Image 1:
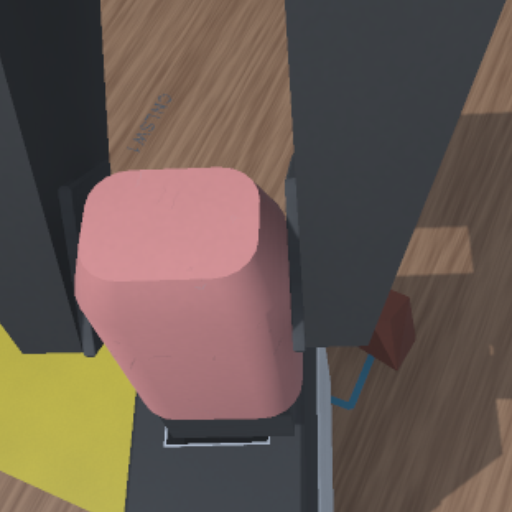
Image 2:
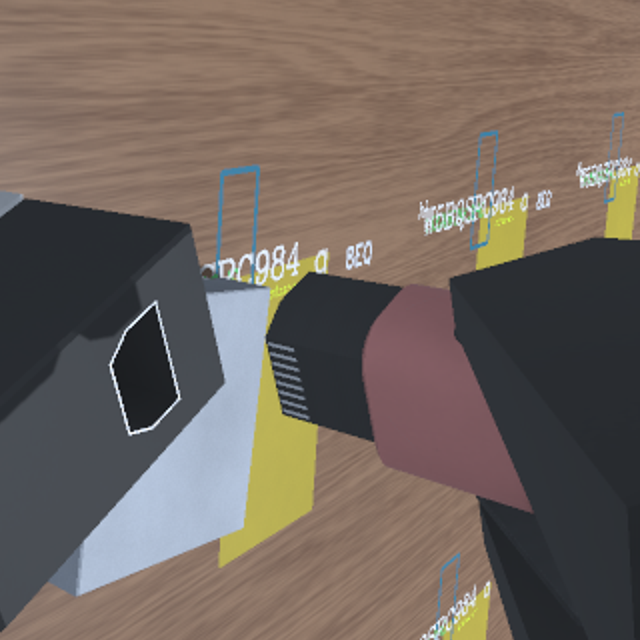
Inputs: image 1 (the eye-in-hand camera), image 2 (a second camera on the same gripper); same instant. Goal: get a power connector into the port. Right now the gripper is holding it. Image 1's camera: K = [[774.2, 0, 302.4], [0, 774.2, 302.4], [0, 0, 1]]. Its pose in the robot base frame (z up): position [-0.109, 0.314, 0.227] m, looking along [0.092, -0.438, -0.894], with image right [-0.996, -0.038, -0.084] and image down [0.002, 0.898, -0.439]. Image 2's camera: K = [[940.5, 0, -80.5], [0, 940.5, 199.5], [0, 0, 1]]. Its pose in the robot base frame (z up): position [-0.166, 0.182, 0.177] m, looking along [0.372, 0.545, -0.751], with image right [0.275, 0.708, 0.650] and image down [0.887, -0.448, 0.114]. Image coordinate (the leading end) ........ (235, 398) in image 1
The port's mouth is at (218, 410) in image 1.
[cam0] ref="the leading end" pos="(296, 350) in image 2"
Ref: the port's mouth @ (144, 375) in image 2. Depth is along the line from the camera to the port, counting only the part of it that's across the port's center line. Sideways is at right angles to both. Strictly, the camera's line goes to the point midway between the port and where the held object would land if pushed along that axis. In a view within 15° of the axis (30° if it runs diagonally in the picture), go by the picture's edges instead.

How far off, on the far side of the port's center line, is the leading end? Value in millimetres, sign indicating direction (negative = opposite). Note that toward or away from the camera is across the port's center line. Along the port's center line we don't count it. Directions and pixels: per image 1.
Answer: -8.4
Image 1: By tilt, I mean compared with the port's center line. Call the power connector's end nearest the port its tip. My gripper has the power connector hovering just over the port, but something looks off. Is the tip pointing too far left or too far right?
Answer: Too far left.
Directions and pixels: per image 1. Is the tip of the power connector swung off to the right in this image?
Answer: No.
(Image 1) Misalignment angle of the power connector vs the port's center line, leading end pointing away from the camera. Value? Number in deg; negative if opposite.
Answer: 0
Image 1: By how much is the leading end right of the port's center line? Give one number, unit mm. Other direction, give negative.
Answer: 3.3
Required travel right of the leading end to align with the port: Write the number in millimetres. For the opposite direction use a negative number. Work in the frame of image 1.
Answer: -3.3
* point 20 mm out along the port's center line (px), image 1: (195, 369)
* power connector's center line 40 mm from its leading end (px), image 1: (184, 262)
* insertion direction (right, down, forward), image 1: [0.08, 0.44, 0.89]
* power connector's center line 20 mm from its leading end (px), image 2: (456, 389)
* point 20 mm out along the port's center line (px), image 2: (268, 413)
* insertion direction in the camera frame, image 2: [-0.65, -0.11, 0.75]
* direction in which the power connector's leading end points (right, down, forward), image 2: [-0.62, -0.10, 0.78]
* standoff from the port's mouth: 22.1 mm
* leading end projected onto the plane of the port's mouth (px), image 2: (156, 316)
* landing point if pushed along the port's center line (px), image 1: (256, 440)
